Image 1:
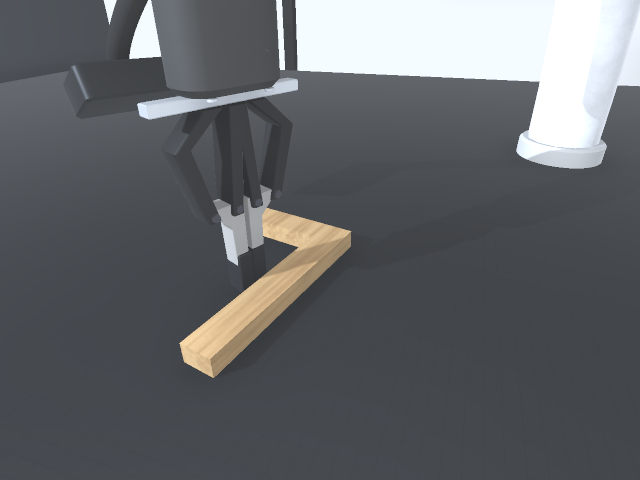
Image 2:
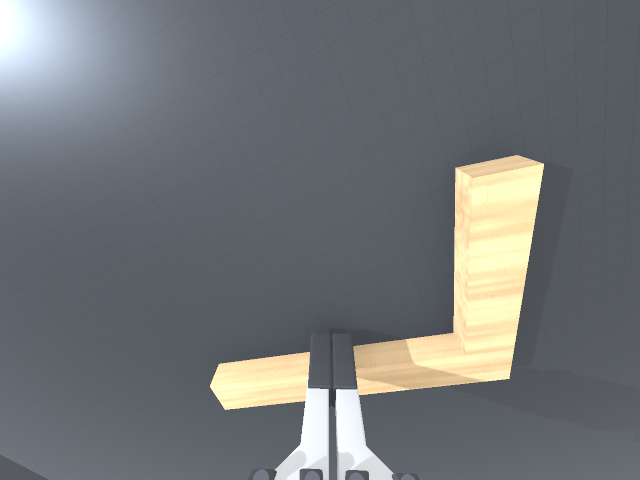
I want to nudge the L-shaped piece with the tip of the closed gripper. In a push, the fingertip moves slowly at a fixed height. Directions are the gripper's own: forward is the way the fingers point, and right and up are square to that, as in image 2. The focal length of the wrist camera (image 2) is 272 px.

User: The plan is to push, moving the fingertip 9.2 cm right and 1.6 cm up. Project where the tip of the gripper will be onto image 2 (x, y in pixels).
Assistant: [534, 323]

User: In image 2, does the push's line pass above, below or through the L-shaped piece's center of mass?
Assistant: Through it

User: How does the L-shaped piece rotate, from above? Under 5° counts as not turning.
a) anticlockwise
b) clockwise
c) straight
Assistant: c
